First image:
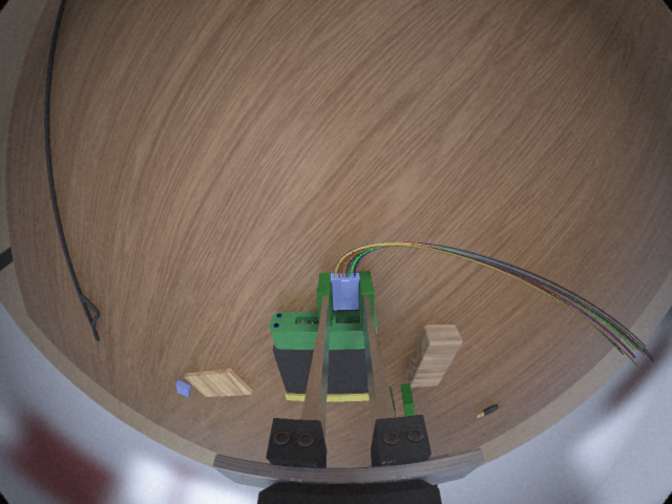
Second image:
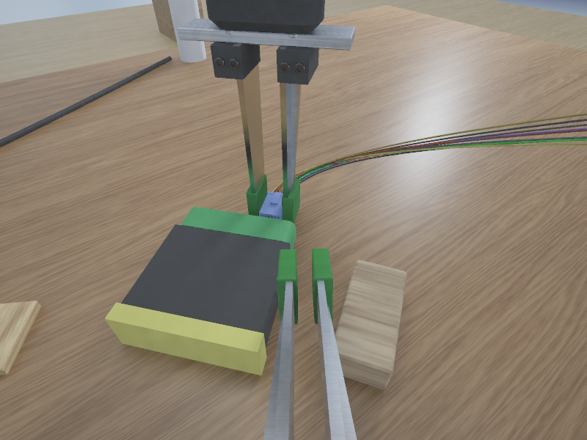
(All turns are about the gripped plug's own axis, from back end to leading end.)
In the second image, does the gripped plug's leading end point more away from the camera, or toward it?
toward

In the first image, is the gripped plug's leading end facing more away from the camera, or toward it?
away
